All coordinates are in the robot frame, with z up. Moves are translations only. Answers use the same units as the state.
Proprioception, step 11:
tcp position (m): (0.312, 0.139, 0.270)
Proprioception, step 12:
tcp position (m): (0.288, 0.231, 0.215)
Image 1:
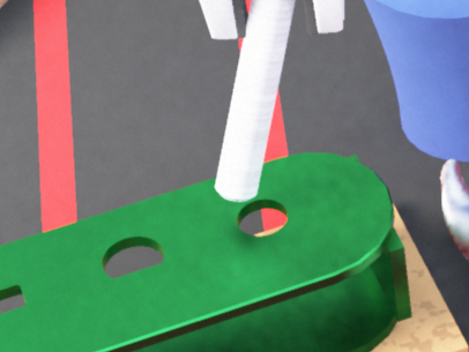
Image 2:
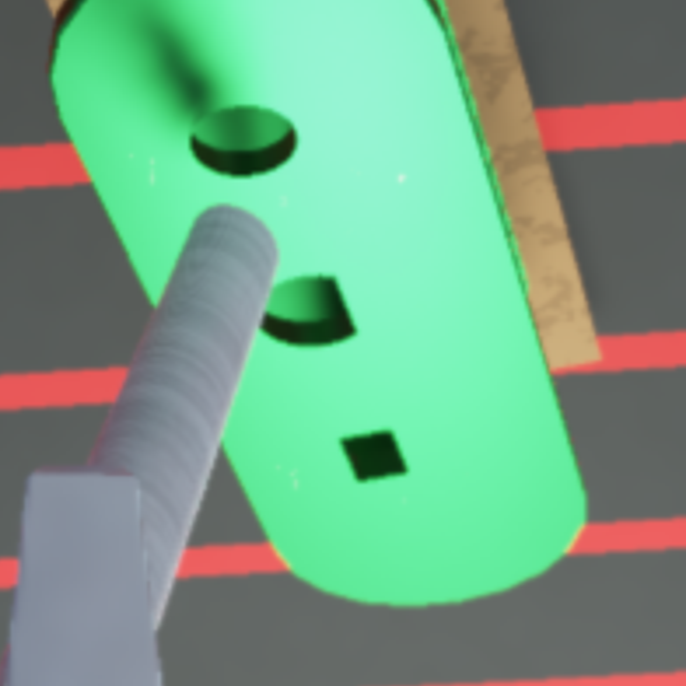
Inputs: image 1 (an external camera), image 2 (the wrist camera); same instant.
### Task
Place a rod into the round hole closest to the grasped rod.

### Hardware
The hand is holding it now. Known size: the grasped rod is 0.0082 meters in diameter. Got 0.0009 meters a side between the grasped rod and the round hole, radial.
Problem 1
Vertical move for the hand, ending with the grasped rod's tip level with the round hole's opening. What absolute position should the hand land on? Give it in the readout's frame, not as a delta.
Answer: (0.288, 0.231, 0.209)
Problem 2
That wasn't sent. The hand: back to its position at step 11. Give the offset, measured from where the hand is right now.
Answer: (0.024, -0.092, 0.055)
